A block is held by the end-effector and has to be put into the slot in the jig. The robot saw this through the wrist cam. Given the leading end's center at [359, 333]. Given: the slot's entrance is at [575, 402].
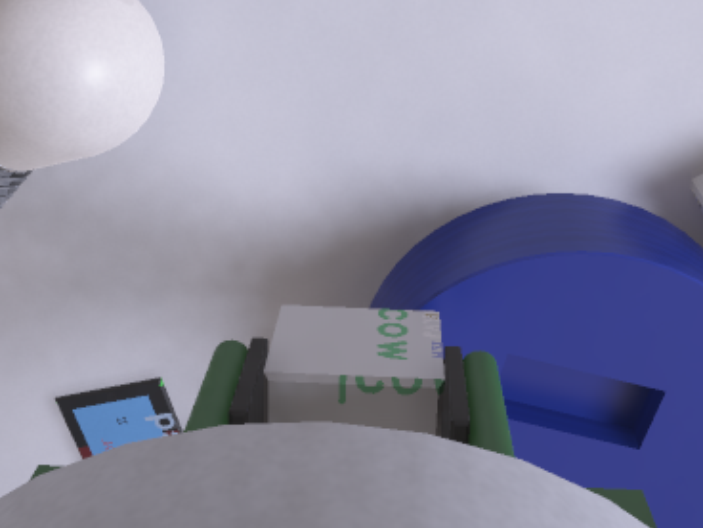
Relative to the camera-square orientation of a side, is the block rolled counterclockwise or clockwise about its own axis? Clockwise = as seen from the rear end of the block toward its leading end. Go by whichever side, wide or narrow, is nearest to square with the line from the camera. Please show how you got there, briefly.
Across its leading end, its midline runs from [287, 330] to [431, 336]
Square to the camera, that would run from [287, 327] to [431, 339]
So it's rolled about 3° counterclockwise
Answer: counterclockwise
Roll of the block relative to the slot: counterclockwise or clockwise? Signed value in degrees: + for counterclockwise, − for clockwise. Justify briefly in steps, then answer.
Across its leading end, its midline runs from [287, 330] to [431, 336]
Matched to the slot, that would run from [289, 316] to [429, 350]
So it's rolled about 12° counterclockwise
Answer: 12
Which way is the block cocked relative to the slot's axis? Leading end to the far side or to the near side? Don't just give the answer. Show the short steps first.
If it were straight, the block would be seen about 35° from end-on
It's seen about 30° from end-on
Its rear end leans 35 - 30 = 5° to the near side, so its leading end points to the far side
Answer: far side
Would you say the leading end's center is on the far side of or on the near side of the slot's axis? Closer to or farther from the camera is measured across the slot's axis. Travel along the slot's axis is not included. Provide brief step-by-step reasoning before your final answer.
Leading end at [359, 333], slot at [575, 402]
Gap along the axis ≈ 2.1 mm
Pushed straight in, it lands at [360, 326]
Its miss has a component of 91.1 px to the near side
Scale that way ≈ 4.84 px/mm
Offset = 91.1 / 4.84 = 18.8 mm
Answer: near side
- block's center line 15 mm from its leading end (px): [355, 384]
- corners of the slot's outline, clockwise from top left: [507, 353], [666, 391], [639, 449], [485, 413]
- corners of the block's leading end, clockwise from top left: [287, 307], [433, 313], [430, 359], [287, 353]
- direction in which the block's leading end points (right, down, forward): [0.00, -0.28, 0.96]
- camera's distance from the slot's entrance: 16.5 cm
